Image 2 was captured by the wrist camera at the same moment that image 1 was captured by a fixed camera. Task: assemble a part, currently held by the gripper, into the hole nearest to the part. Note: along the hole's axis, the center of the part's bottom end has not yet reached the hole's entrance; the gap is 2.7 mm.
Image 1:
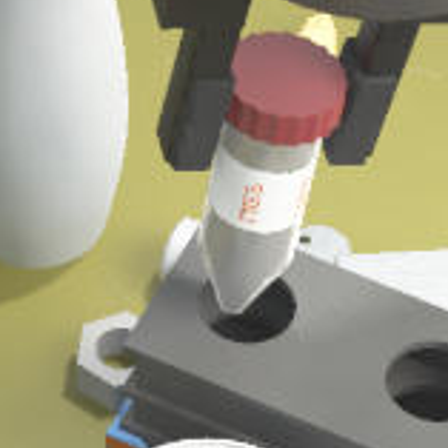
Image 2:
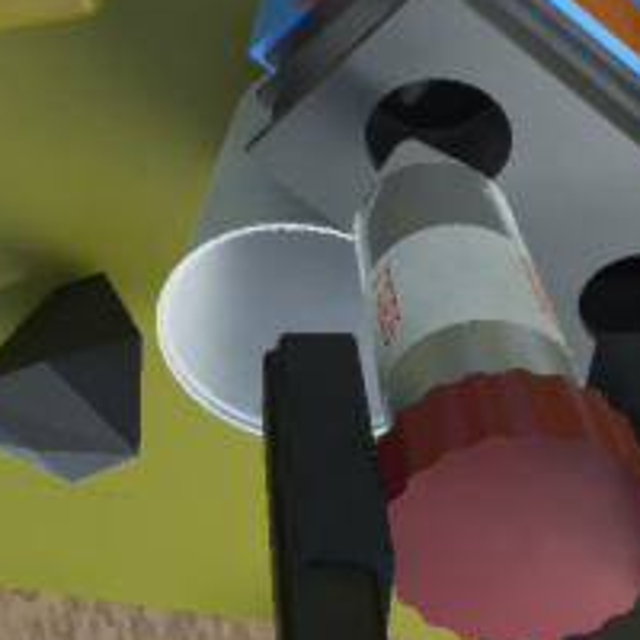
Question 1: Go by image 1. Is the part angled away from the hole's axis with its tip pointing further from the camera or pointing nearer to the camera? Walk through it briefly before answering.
If it were straight, the part would be seen about 38° from end-on
It's seen about 45° from end-on
Its tail end leans 45 - 38 = 7° further from the camera, so its tip points nearer to the camera
Answer: Nearer

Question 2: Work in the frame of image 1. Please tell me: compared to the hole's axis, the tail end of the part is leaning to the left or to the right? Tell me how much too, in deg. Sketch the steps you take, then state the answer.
Tip at (231, 305)
50 mm back along its center line: (262, 169)
If it were straight, that would be at (244, 183)
The difference has a component of 16.6 px to the right
At about 3.91 px/mm, that's 16.6 / 3.91 = 4.2 mm
Its tail end leans asin(4.2 / 50) = 5° that way, so its tip points to the left
Answer: Right, 5°

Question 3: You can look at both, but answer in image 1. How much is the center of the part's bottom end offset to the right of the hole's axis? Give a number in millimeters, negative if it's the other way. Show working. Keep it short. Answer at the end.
Tip at (231, 305), hole at (246, 304)
Gap along the axis ≈ 2.7 mm
Pushed straight in, it lands at (231, 311)
Its miss has a component of 14.9 px to the left
Scale that way ≈ 3.65 px/mm
Offset = 14.9 / 3.65 = 4.1 mm
Answer: -4.1

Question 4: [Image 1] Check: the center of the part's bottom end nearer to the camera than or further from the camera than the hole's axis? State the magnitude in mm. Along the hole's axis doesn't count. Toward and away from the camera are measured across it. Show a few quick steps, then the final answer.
Image 1: tip at (231, 305), hole at (246, 304)
Image 2: tip at (410, 154), hole at (437, 140)
Let g be the gap along the axis, d the offset away from image 1's camera, and s the offset to the right in image 1
s ≈ -4.1 mm
In image 1 it looks -0.9 mm out along the axis: 0.62 g + 0.78 d = -0.9
In image 2 it looks 2.4 mm out along the axis: 0.58 g - 0.73 d + 0.38 s = 2.4
Solving: g = 2.7 mm, d = -3.3 mm
Answer: Nearer, 3.3 mm

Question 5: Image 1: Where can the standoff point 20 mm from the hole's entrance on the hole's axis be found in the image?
(252, 257)

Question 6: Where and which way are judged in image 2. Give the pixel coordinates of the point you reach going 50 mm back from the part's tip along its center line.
(465, 343)

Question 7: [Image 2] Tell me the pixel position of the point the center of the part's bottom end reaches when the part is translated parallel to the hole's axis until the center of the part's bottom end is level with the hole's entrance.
(410, 146)

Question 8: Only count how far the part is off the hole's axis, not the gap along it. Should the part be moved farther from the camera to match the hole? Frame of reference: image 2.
No

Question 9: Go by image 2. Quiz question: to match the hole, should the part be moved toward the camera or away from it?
Toward it
